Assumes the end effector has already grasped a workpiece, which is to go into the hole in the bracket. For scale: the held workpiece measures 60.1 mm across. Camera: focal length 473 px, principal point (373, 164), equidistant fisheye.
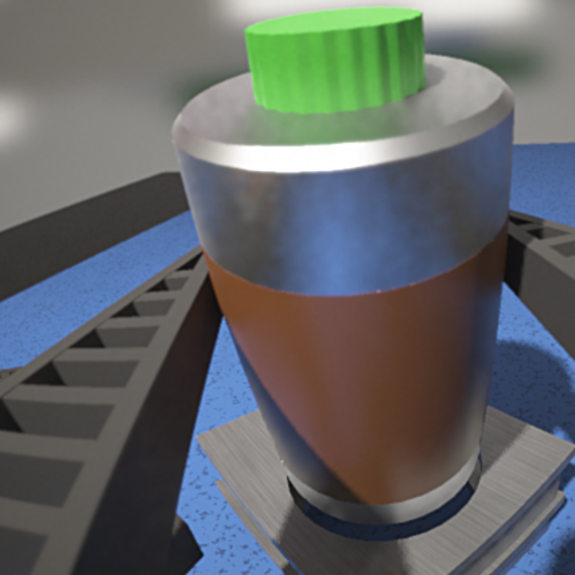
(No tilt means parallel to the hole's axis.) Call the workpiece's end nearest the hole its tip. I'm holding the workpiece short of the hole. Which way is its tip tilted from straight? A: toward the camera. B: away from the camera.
B

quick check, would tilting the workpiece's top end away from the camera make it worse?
no

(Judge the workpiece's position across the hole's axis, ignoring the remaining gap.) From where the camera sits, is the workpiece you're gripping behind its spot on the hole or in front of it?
Behind

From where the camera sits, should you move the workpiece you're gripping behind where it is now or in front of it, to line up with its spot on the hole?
In front
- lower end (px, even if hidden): (380, 439)
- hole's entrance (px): (383, 464)
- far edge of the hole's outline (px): (376, 405)
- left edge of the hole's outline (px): (287, 471)
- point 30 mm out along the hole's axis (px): (374, 394)
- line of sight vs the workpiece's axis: 32°
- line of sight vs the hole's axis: 43°
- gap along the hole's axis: 10.2 mm
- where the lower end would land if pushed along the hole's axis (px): (382, 461)
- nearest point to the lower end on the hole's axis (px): (380, 442)
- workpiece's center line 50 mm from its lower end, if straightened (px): (362, 299)
